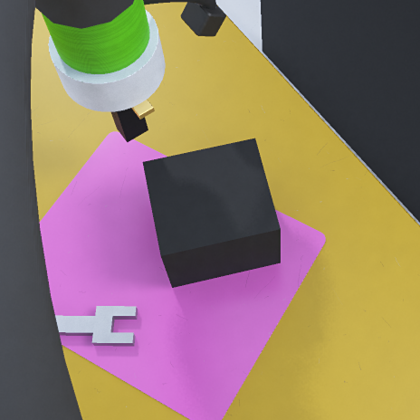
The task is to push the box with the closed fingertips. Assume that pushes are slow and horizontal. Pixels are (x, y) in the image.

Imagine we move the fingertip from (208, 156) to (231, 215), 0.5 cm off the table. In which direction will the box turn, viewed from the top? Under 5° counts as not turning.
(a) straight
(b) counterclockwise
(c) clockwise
c
